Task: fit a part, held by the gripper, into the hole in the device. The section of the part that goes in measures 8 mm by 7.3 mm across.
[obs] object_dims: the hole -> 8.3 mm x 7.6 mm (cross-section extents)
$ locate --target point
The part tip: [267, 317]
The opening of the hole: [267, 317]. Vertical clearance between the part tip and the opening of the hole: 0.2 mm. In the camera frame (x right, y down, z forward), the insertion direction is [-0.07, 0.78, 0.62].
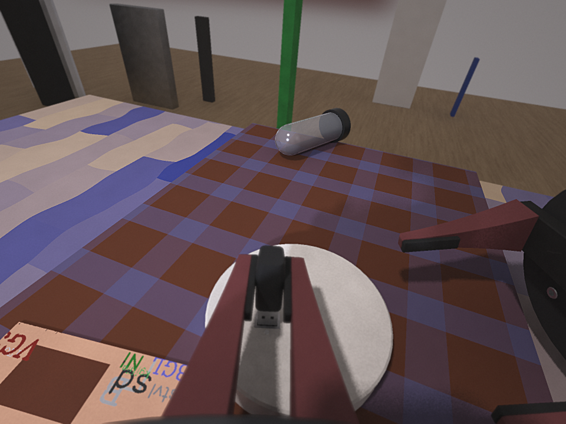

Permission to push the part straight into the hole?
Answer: Yes. It's lined up and straight, so guide it straight in.
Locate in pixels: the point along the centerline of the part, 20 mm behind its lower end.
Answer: [269, 287]
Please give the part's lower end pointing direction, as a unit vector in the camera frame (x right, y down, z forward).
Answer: [-0.07, 0.78, 0.62]
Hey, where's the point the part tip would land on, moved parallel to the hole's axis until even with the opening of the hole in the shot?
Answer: [267, 317]
